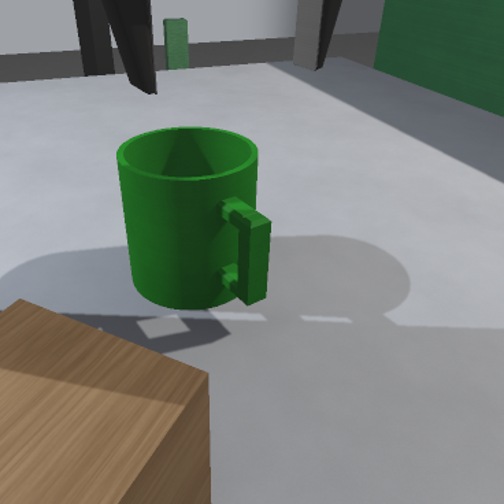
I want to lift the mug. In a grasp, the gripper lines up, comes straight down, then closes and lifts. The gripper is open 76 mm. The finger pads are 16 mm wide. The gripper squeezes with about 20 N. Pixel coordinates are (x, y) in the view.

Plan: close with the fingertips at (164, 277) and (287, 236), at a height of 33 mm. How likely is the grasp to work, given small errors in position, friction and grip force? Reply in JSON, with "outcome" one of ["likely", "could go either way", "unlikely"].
{"outcome": "likely"}
